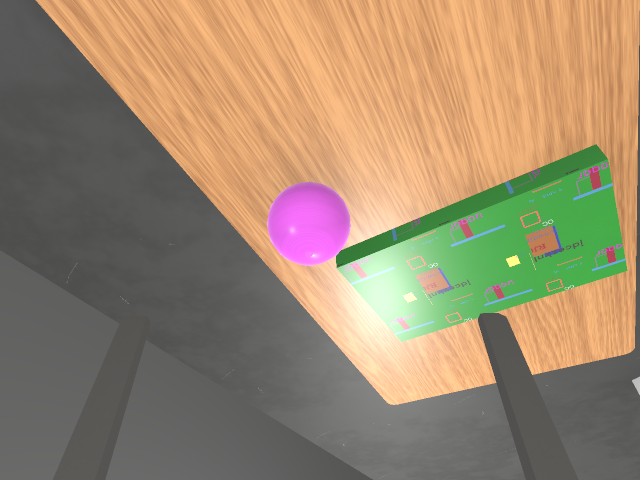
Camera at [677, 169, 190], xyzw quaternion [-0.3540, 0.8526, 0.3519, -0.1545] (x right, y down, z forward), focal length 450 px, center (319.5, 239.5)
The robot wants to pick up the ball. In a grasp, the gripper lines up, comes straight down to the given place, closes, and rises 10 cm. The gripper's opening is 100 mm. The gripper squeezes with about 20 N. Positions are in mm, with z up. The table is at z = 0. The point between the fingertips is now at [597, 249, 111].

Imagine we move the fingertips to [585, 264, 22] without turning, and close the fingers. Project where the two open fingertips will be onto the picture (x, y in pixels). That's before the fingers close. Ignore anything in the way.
[201, 186] and [414, 185]

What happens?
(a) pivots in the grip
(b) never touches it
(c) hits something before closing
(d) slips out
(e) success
b
